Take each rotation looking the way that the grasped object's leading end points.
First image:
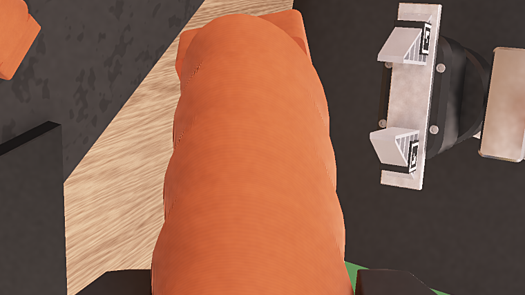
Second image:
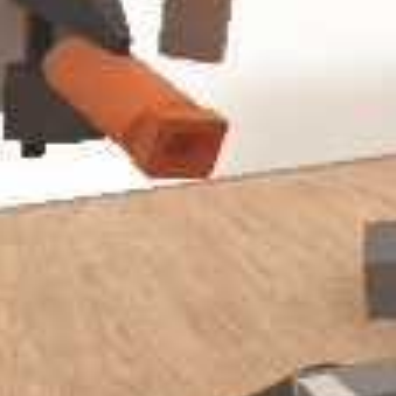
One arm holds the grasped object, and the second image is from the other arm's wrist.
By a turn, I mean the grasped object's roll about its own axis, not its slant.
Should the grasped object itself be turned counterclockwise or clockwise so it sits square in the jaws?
clockwise
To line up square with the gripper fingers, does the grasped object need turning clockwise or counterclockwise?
clockwise
